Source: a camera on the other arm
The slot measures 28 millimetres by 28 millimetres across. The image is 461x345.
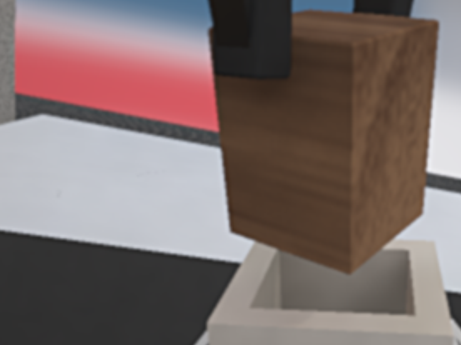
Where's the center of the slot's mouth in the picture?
(338, 275)

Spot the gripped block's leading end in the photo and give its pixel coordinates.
(329, 224)

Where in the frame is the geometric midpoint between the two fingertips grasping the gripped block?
(324, 75)

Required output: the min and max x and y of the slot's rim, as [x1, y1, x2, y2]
[249, 244, 415, 315]

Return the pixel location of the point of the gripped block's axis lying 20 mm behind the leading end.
(328, 119)

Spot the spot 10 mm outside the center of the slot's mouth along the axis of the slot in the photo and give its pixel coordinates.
(338, 226)

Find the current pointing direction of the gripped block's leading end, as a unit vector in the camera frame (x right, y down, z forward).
[0.00, 0.87, 0.49]

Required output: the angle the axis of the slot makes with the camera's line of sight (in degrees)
64

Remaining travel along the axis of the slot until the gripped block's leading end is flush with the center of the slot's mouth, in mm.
9.9 mm

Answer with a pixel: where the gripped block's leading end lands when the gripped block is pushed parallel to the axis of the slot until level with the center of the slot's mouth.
(329, 272)

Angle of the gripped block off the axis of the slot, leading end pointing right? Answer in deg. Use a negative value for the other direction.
0

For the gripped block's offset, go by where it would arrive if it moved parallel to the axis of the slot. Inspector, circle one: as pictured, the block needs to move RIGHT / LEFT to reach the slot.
Right

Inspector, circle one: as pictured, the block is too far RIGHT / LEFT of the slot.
Left

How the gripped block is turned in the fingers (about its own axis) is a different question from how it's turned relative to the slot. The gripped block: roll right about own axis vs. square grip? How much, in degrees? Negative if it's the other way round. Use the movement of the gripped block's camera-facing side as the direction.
0

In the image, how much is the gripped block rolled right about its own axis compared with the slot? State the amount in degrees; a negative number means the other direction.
-29

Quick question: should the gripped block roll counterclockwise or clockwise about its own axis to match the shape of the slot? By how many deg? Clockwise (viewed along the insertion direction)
29 degrees counterclockwise

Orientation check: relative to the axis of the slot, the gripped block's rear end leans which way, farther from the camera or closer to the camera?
closer

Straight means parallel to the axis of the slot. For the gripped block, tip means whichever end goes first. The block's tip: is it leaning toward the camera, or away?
away

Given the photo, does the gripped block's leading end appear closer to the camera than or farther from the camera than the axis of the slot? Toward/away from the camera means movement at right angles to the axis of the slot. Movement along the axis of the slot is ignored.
farther

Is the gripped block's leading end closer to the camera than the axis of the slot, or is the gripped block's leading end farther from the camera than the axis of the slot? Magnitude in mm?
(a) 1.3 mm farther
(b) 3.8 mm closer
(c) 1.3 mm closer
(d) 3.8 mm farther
a

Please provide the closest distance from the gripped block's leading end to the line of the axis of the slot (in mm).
2.1
